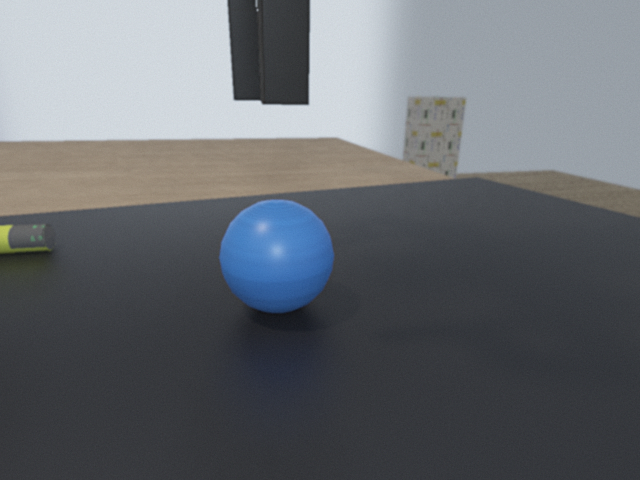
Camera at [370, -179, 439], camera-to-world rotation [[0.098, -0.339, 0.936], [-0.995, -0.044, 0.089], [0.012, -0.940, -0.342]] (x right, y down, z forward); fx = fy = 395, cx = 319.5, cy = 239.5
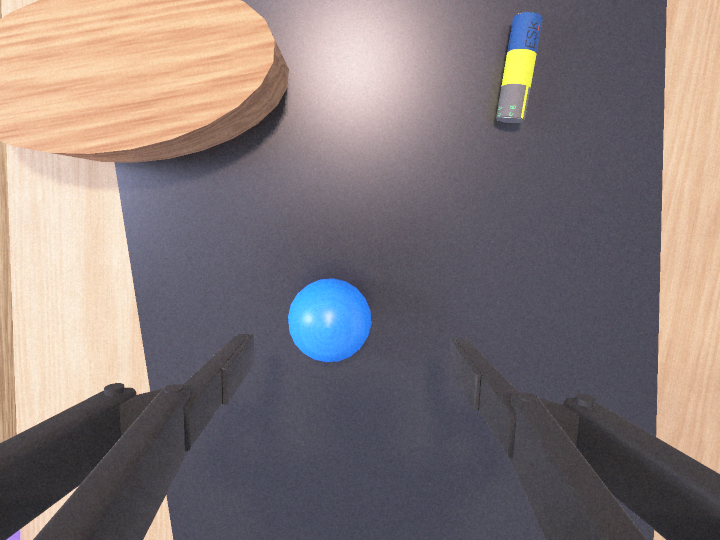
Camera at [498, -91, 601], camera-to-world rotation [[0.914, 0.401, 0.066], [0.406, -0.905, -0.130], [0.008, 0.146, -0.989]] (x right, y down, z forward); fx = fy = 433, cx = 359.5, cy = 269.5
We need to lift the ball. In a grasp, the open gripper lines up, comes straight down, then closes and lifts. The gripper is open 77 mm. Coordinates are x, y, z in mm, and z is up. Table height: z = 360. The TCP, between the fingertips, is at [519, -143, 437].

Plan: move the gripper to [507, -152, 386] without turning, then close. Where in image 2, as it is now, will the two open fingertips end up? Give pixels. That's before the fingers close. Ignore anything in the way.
[248, 322] and [398, 326]

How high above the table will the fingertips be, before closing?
26 mm

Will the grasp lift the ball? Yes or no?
Yes

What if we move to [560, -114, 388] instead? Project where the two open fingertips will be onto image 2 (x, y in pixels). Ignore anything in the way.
[375, 297] and [527, 301]

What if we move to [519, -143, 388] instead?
[276, 317] and [429, 321]

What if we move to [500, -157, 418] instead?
[211, 345] and [387, 350]

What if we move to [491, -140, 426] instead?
[200, 307] and [387, 312]

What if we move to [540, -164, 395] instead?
[297, 375] and [451, 379]

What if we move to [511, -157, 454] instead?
[206, 391] and [422, 396]

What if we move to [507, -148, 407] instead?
[241, 327] and [408, 331]

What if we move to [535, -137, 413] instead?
[304, 333] and [476, 338]
